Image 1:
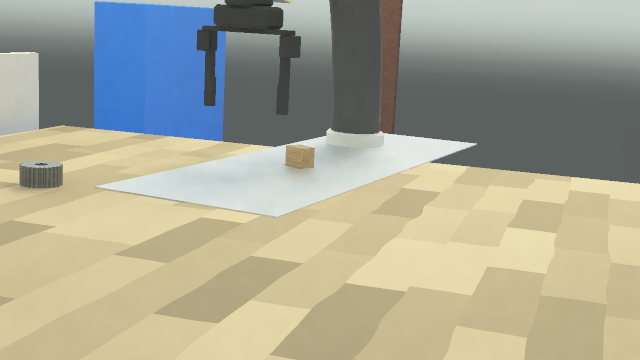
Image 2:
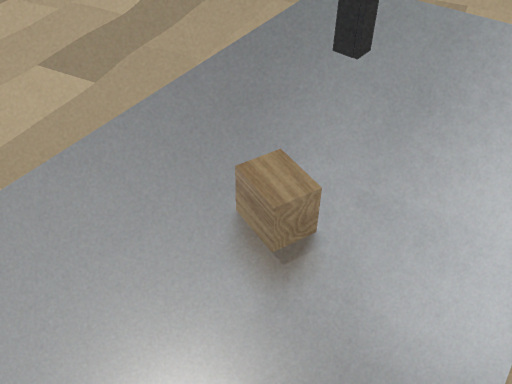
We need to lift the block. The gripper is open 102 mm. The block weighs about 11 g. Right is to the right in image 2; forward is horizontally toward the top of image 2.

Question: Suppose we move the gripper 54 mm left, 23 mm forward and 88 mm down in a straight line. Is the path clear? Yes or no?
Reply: No
